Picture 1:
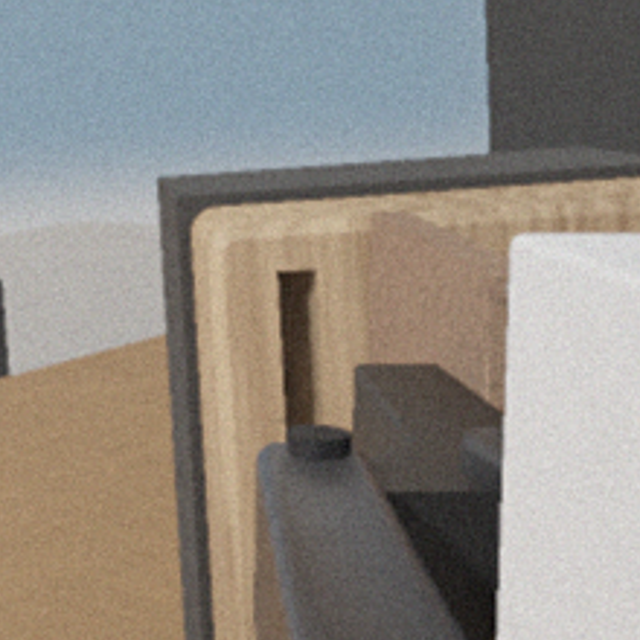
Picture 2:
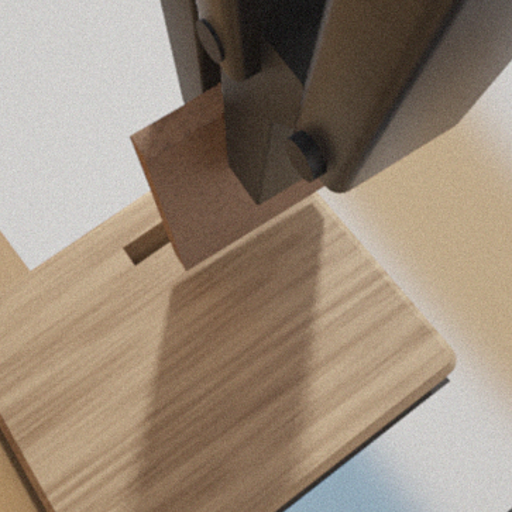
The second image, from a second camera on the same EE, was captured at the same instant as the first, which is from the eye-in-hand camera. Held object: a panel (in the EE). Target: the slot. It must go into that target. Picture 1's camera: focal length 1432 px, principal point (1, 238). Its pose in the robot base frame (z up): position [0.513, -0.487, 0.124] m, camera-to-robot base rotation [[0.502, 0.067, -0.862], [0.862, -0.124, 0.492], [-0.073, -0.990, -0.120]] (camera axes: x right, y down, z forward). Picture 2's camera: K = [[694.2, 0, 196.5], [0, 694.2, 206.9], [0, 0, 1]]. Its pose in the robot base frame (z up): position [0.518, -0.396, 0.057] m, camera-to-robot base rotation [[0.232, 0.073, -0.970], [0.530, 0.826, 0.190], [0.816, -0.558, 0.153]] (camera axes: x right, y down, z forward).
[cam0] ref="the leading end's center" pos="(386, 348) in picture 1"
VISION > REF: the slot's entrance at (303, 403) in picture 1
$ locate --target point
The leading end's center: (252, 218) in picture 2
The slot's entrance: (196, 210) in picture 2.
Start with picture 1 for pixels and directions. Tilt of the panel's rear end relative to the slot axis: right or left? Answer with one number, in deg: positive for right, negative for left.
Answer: -1

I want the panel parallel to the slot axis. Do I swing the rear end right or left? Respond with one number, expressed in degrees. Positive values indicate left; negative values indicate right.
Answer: -1

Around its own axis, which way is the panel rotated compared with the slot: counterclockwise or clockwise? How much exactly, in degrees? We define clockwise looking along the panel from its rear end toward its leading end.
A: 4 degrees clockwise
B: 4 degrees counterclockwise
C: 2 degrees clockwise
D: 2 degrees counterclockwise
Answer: A

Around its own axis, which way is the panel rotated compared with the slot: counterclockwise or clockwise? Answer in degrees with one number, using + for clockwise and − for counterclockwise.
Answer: 4

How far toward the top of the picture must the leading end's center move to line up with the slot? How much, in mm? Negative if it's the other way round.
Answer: -8.0

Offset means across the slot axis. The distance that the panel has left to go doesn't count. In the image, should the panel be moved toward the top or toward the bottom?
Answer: Bottom
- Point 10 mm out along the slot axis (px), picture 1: (318, 423)
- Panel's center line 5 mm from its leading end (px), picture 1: (395, 356)
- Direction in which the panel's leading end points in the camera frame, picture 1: [0.04, -0.13, 0.99]
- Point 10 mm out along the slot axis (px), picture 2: (192, 191)
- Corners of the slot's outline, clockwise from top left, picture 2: (122, 248), (255, 157), (269, 174), (135, 266)
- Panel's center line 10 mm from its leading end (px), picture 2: (251, 199)
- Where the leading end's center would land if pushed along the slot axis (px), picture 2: (252, 226)
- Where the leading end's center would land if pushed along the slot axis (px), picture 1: (378, 341)
